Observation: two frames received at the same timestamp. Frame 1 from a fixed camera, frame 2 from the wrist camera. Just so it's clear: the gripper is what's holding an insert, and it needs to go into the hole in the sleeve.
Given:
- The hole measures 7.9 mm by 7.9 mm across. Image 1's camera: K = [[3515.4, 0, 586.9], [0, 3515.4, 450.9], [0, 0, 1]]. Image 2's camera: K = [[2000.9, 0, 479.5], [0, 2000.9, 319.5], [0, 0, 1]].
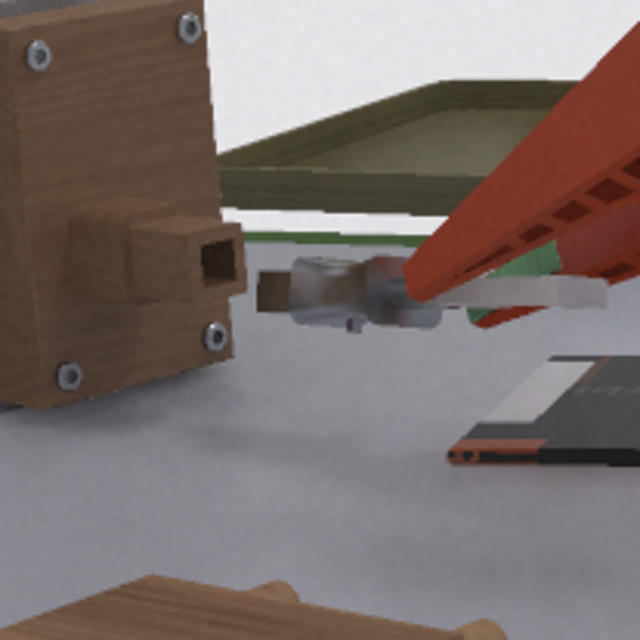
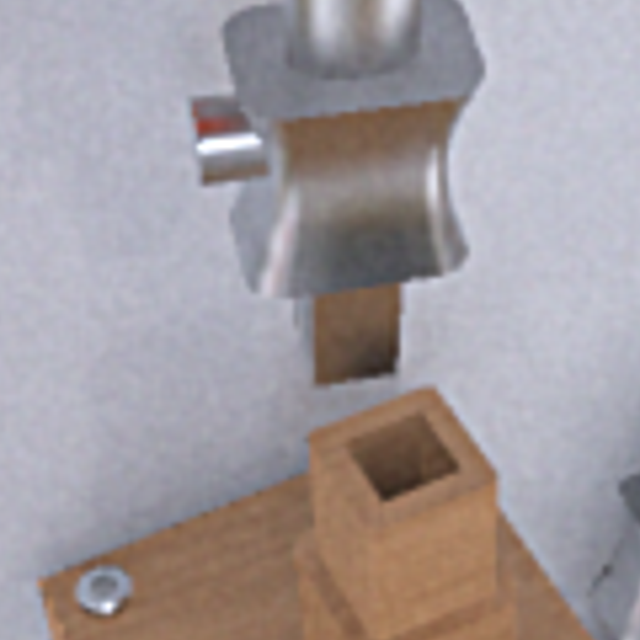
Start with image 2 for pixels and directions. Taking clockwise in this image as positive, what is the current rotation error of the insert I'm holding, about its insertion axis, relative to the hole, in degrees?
+15°

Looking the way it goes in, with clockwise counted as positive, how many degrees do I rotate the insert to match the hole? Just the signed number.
-15

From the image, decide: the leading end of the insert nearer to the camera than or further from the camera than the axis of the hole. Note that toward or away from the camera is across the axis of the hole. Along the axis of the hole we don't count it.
further

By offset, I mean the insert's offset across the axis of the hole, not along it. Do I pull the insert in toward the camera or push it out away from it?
Pull it in toward the camera, 3.2 mm.

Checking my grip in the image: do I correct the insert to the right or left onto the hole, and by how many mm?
Right, 4.5 mm

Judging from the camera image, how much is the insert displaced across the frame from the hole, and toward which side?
4.5 mm toward the left

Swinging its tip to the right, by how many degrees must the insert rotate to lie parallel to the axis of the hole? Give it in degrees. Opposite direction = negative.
3

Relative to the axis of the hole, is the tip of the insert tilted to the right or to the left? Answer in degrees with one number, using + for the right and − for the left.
-3

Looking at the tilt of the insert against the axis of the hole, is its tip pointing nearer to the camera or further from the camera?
further

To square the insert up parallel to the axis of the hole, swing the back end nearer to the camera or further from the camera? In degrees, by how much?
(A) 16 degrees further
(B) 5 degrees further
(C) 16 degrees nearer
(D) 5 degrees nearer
B

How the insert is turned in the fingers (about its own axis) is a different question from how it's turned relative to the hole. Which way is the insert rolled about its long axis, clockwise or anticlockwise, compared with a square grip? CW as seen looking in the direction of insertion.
anticlockwise
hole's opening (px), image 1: [218, 263]
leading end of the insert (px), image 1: [272, 292]
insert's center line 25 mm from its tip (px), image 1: [365, 292]
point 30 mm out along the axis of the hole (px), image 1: [332, 279]
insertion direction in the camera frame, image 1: [-0.73, -0.13, 0.67]
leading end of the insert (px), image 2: [346, 349]
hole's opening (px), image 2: [402, 456]
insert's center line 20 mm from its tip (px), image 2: [349, 191]
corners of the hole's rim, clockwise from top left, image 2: [342, 442], [420, 411], [462, 470], [382, 503]
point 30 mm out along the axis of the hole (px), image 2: [394, 208]
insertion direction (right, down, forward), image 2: [-0.01, 0.70, 0.72]
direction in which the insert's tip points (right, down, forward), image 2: [-0.07, 0.63, 0.77]
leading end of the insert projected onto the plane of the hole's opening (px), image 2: [350, 431]
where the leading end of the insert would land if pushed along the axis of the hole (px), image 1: [232, 286]

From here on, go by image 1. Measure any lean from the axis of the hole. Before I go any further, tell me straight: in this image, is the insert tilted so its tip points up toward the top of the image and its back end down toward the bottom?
No
